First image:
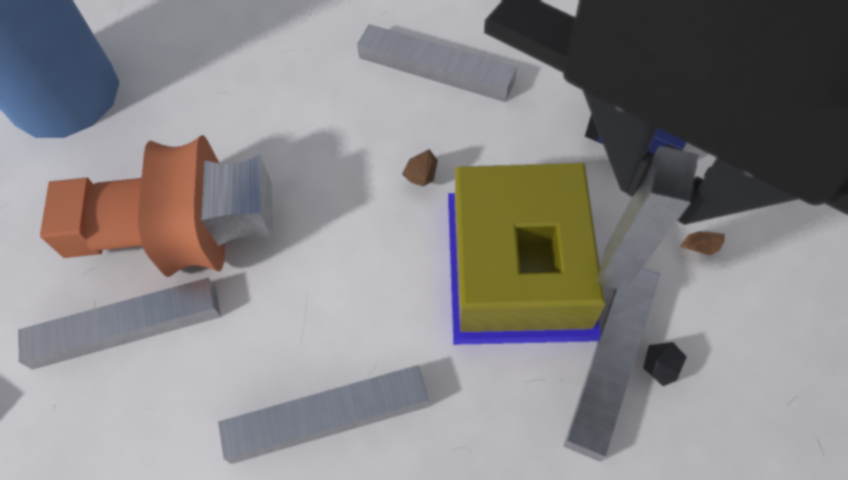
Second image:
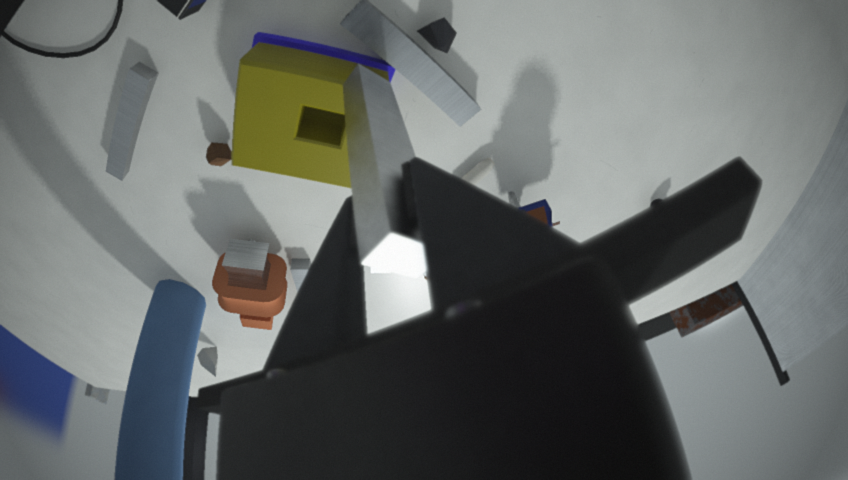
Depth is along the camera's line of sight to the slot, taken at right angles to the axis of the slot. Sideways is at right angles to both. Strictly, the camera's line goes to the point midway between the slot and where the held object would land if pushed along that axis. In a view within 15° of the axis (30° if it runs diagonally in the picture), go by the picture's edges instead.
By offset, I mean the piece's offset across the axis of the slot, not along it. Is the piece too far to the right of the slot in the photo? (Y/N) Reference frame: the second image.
Y

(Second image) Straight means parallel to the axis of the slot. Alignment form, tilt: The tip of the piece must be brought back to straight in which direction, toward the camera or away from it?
The tip must be brought back 2° away from the camera.

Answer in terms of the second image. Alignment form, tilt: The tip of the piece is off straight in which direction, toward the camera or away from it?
The tip is off straight by 2° toward the camera.

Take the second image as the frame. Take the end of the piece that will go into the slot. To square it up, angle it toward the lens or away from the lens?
Away from the lens

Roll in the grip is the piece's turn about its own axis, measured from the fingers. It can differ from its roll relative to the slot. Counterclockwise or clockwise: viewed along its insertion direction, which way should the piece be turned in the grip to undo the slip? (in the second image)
It should be turned clockwise in the grip.

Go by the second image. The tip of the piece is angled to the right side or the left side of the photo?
It is angled to the left side.

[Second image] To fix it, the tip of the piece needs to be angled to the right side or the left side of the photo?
It needs to be angled to the right side.

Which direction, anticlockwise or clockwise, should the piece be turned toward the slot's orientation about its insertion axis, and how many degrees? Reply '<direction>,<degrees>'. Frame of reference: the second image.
anticlockwise,18

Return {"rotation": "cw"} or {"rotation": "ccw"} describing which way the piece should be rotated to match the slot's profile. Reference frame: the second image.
{"rotation": "ccw"}

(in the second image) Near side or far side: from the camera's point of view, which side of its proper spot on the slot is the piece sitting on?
Near side

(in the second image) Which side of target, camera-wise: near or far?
Near.

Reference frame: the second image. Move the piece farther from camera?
Yes
